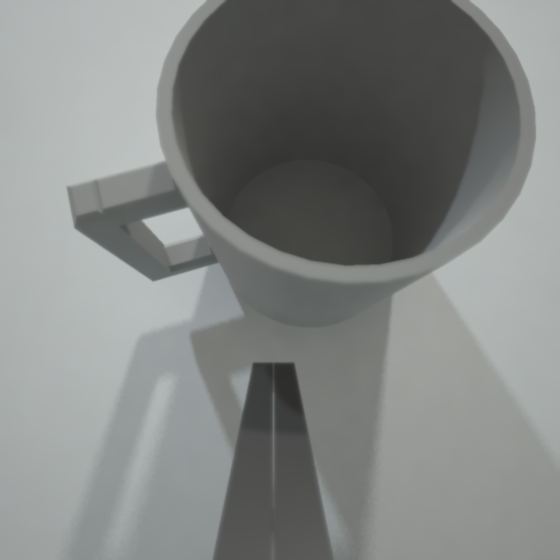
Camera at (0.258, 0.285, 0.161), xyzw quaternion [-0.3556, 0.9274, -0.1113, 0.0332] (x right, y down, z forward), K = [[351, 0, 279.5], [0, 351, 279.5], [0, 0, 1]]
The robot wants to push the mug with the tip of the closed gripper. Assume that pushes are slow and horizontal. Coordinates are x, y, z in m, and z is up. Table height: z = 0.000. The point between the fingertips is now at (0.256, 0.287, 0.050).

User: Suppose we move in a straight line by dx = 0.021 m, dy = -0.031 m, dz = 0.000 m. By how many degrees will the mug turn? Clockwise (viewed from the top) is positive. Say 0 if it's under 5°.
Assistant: 0
